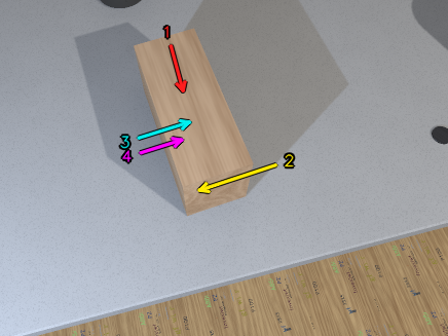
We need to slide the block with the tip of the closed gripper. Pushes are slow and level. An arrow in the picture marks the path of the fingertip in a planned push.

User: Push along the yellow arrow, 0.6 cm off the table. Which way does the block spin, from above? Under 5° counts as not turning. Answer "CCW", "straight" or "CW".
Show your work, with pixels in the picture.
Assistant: The push goes from (275, 165) to (199, 190).
In the picture, it goes mostly left.
The center of mass is at (190, 122). Projected to the push's height, it's at (191, 138).
The push's line passes below the center of mass.
Pushing left, below the center of mass, turns it clockwise.
Answer: CW
